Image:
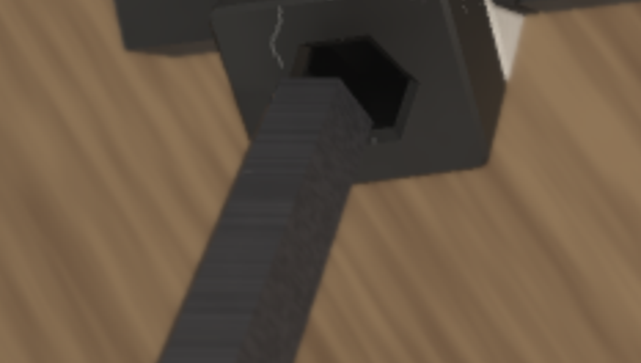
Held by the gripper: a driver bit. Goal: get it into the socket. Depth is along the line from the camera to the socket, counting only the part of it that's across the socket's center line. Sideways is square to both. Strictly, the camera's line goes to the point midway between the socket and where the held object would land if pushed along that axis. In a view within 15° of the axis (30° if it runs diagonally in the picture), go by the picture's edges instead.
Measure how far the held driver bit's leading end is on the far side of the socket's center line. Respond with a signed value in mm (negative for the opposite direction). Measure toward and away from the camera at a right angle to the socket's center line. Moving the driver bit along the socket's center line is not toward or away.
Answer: 1

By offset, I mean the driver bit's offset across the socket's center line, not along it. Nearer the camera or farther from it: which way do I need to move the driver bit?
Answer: Nearer the camera.

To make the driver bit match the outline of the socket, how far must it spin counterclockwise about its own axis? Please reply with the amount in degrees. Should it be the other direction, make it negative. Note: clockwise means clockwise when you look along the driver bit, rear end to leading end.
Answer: 10

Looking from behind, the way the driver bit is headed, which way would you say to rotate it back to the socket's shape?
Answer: Counterclockwise.

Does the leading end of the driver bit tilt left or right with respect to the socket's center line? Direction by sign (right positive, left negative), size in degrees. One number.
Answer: -1

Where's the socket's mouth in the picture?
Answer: [350, 93]

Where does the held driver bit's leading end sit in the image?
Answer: [317, 117]

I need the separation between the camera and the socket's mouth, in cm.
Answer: 13.0 cm

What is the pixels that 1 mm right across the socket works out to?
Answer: 15.2

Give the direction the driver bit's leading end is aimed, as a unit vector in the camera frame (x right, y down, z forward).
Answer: [0.01, -0.51, 0.86]

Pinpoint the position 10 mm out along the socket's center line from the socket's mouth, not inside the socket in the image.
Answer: [319, 173]

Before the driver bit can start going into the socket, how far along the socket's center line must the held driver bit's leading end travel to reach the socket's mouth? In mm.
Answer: 3 mm

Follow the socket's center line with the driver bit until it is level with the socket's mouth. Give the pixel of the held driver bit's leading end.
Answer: [326, 95]

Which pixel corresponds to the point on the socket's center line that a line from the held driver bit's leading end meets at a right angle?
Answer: [341, 115]

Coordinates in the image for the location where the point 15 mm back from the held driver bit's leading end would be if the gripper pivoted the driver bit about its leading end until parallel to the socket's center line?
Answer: [264, 247]
